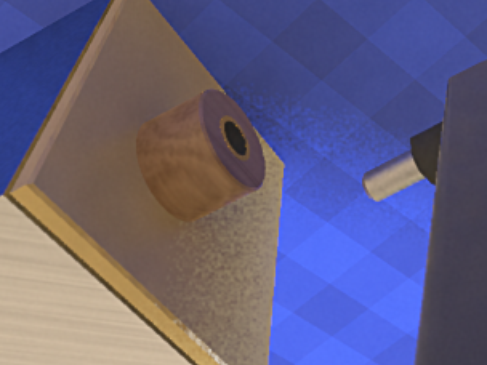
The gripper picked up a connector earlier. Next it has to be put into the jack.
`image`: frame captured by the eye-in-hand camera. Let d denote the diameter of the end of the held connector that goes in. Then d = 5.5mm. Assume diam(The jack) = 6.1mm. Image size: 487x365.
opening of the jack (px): (235, 138)
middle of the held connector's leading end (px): (367, 189)
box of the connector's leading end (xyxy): [361, 179, 373, 199]
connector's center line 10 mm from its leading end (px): (418, 163)
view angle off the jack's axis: 66 deg
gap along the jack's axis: 11.8 mm
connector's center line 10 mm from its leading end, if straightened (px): (418, 164)
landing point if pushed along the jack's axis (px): (308, 217)

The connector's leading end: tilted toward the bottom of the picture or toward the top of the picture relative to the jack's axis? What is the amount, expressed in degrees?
1 deg down

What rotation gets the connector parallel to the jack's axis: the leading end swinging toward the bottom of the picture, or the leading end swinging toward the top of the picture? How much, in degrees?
1 deg up

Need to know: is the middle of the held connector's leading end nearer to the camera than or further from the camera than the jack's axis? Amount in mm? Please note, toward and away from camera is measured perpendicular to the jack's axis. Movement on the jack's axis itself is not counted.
13.5 mm further

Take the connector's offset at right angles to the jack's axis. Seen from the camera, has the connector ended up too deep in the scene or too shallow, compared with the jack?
Too deep

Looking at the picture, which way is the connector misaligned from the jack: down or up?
Down

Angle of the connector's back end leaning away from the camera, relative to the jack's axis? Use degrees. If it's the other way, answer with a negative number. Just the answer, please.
-1

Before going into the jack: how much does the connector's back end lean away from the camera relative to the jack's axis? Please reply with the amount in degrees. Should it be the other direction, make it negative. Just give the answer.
-1
